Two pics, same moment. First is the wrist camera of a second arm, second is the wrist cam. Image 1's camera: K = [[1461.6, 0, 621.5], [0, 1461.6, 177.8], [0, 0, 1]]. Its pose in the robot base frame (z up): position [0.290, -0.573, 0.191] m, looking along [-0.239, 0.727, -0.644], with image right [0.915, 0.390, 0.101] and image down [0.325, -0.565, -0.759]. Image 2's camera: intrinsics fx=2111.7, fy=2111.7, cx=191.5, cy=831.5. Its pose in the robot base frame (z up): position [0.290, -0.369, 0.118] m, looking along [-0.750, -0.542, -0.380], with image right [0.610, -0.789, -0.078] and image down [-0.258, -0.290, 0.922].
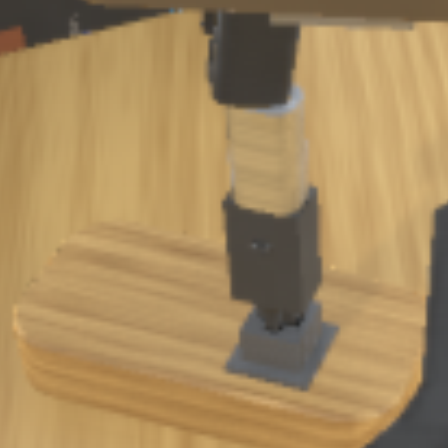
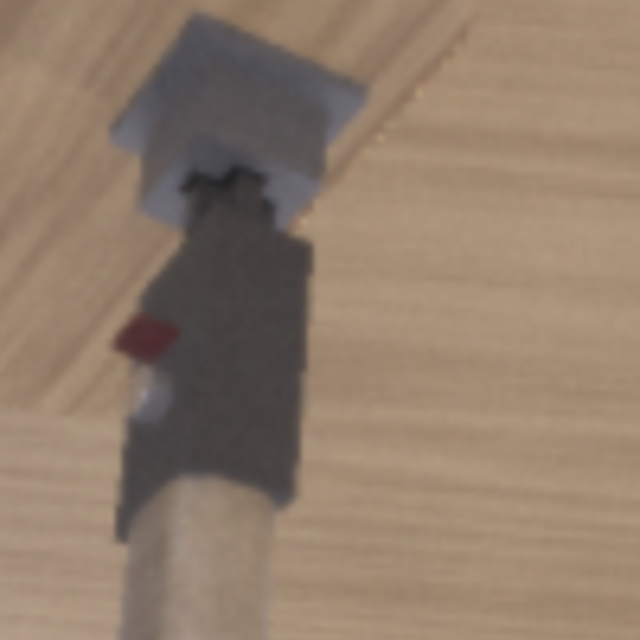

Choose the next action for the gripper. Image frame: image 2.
It's lined up and straight, so push it straight in.

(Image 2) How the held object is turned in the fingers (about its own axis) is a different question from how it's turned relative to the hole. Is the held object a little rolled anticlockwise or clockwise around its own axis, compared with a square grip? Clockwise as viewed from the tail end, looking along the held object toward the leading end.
clockwise

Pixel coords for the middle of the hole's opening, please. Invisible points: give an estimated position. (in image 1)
(280, 316)

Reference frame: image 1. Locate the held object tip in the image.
(278, 316)

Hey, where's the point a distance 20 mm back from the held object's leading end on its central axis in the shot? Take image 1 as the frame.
(272, 222)

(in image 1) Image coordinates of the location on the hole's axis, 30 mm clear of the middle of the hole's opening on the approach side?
(270, 171)

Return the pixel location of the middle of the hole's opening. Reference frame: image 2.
(228, 198)

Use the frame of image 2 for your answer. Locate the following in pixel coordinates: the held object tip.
(230, 202)

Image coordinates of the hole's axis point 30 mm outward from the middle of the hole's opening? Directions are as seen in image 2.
(195, 574)

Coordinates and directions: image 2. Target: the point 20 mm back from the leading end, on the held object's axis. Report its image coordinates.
(209, 446)

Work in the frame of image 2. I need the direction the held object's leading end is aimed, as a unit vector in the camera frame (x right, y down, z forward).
[0.08, -0.92, 0.38]

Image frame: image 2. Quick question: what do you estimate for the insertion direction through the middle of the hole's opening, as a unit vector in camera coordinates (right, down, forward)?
[0.08, -0.92, 0.38]

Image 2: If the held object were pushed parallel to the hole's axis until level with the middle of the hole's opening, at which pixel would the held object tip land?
(230, 201)

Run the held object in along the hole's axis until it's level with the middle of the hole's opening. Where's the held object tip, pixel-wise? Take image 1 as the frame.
(279, 317)
